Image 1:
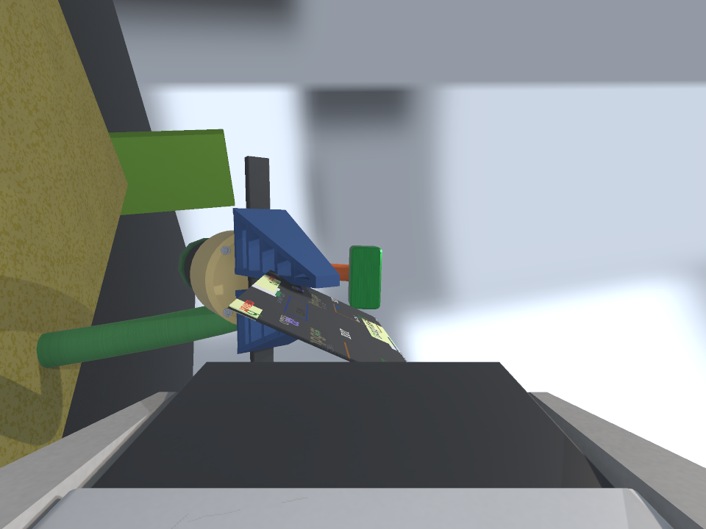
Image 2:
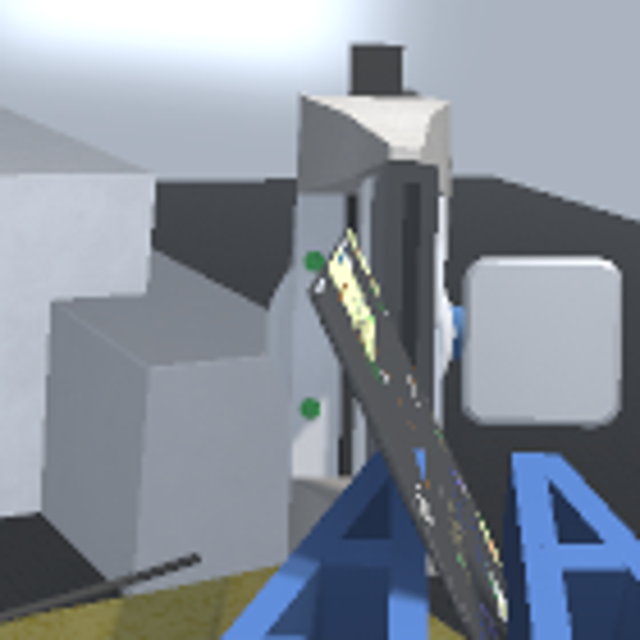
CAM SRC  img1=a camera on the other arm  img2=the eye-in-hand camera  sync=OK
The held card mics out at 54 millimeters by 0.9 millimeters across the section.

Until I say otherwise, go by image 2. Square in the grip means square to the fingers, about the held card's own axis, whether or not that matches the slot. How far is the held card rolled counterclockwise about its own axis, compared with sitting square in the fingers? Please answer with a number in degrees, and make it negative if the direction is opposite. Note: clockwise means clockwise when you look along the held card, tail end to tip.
26

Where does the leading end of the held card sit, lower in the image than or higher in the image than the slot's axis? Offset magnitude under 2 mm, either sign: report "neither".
lower

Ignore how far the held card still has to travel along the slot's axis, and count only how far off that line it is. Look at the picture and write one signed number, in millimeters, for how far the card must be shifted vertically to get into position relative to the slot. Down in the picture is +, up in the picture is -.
-5 mm

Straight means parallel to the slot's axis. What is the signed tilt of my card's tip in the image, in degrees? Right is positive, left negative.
5°

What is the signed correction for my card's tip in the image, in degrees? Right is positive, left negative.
-5°

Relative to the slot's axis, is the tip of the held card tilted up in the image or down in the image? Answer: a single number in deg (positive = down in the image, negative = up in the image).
-6

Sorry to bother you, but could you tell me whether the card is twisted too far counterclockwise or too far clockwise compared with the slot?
Counterclockwise
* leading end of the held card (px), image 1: x=332, y=352
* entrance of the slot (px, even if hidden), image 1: x=352, y=380
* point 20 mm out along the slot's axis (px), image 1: x=352, y=345
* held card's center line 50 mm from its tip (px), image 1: x=325, y=310
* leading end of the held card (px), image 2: x=421, y=395
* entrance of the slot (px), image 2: x=408, y=357
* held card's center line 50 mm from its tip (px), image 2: x=432, y=477
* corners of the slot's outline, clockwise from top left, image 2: x=404, y=182, x=420, y=182, x=411, y=530, x=395, y=530
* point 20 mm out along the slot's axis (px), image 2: x=421, y=365
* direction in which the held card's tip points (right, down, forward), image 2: [0.02, -0.02, 1.00]
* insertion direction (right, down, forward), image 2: [-0.06, 0.08, 0.99]
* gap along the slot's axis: 13 mm
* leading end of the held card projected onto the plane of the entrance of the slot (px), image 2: x=413, y=388
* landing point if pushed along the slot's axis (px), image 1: x=329, y=376

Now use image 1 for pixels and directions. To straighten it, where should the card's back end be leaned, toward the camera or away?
It should be leaned toward the camera.

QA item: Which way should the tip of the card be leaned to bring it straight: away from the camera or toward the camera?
The tip should be leaned 5° away from the camera.

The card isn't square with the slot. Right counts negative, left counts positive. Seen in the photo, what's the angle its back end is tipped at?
6°

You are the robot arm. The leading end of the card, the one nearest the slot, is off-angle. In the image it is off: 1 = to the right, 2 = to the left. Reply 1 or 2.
1
